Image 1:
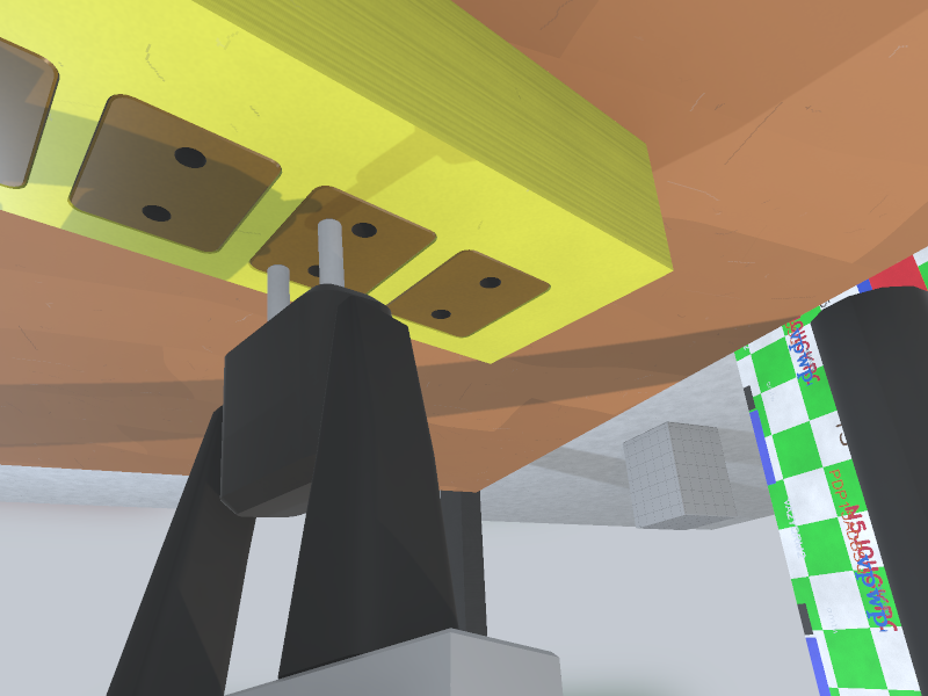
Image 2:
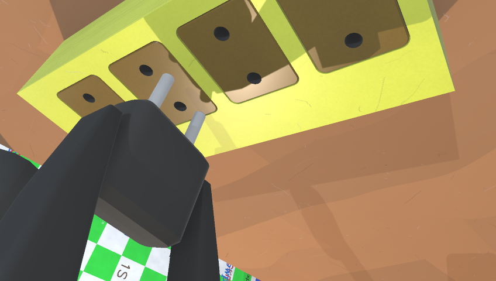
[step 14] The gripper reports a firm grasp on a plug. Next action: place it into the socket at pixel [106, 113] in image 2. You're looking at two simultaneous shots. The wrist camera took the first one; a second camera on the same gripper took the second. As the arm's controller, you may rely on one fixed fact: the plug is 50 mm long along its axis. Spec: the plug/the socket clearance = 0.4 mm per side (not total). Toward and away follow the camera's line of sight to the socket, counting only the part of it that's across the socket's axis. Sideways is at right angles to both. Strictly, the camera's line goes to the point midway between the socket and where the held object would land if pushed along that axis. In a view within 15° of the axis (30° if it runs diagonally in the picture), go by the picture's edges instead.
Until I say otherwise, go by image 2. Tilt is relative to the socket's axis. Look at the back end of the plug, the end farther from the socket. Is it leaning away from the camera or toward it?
Away

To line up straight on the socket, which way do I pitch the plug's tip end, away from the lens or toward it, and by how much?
Away from the lens, 5.1°

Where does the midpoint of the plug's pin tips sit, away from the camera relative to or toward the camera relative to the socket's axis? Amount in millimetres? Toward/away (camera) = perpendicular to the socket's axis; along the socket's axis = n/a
Toward, 38.9 mm

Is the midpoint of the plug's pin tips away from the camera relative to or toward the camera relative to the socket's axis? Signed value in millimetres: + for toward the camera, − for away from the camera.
38.9

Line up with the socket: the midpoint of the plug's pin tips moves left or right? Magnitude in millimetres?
Left, 22.4 mm

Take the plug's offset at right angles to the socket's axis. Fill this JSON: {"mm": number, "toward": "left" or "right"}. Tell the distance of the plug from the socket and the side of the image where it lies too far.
{"mm": 22.4, "toward": "right"}

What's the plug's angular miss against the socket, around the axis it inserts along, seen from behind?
4.2 degrees clockwise

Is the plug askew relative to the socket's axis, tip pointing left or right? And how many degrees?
Right, 1.0°

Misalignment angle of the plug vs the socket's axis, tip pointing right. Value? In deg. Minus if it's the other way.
1.0
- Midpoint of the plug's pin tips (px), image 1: [302, 247]
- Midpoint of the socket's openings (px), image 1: [464, 299]
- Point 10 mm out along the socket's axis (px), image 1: [466, 335]
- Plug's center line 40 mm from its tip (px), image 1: [307, 443]
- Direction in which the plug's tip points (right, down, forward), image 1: [-0.12, -0.91, 0.40]
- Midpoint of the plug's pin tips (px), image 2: [185, 96]
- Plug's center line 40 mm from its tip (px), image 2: [136, 193]
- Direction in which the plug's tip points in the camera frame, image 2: [0.26, -0.78, 0.57]
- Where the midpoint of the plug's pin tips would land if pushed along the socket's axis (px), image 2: [189, 87]
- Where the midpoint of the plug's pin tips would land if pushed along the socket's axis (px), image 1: [304, 226]
